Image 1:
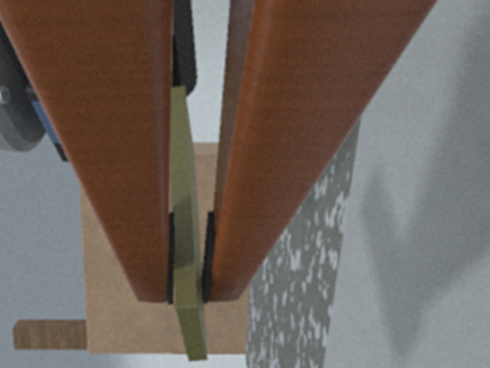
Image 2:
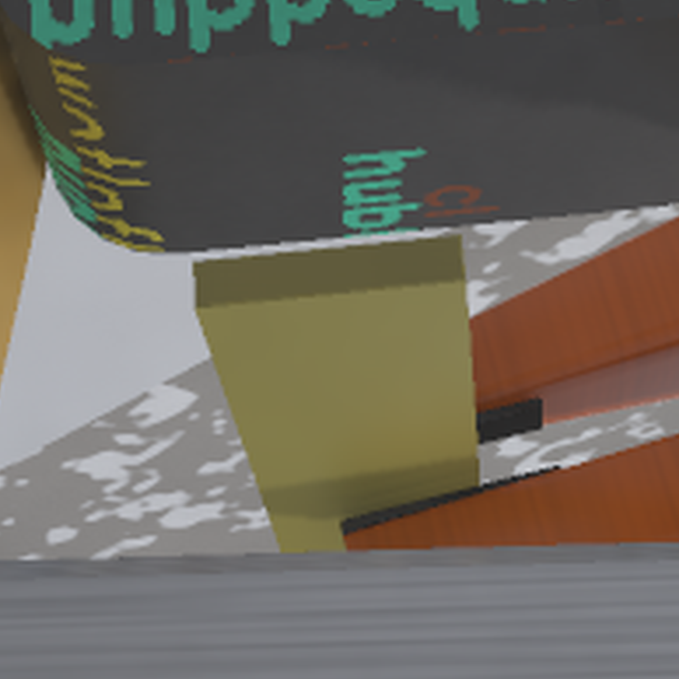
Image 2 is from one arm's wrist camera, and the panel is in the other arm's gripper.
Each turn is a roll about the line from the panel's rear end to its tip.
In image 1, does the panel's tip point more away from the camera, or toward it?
Away
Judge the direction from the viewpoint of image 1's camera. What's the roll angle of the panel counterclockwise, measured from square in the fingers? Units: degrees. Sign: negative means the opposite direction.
+9
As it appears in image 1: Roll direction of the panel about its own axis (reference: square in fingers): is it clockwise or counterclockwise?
Counterclockwise
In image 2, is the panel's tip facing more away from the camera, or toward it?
Toward
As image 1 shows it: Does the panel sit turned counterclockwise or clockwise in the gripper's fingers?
Counterclockwise
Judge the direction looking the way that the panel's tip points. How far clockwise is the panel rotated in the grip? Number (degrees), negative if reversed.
-9
